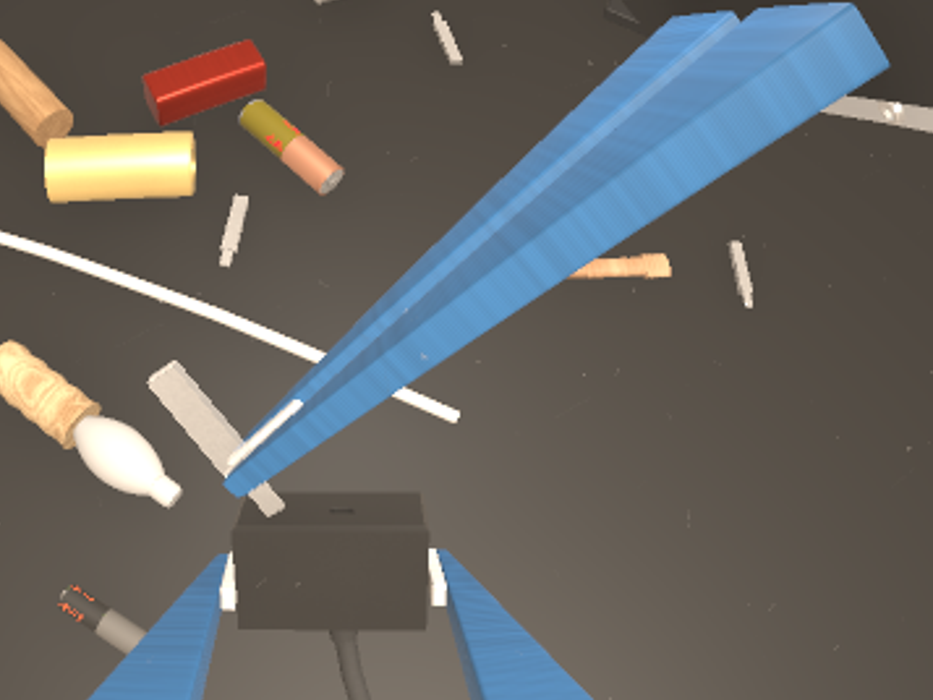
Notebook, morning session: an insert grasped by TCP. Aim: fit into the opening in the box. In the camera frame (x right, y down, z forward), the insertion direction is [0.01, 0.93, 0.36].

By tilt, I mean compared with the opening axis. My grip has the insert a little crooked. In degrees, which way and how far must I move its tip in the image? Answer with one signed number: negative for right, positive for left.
33.2°
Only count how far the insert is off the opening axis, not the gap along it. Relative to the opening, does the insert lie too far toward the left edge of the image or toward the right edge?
It lies too far toward the left edge.
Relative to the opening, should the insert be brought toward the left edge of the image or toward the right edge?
It should be brought toward the right edge.
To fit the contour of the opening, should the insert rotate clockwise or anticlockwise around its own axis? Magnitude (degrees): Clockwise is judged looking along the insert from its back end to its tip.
Unclear from this view: somewhere between 47.0° clockwise and 6.0° anticlockwise. A closer look or another angle would help.
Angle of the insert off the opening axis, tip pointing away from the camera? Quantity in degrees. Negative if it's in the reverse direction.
+9.3
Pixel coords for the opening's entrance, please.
(341, 510)
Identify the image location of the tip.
(277, 509)
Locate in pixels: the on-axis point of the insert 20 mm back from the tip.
(208, 428)
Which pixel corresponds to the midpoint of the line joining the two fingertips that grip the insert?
(233, 476)
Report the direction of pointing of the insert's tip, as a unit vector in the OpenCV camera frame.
[0.55, 0.70, 0.45]
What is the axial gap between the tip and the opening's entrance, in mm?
1.3
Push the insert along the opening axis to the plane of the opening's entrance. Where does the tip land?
(277, 516)
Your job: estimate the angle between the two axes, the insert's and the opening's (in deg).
34.3
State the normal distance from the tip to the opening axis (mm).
11.7
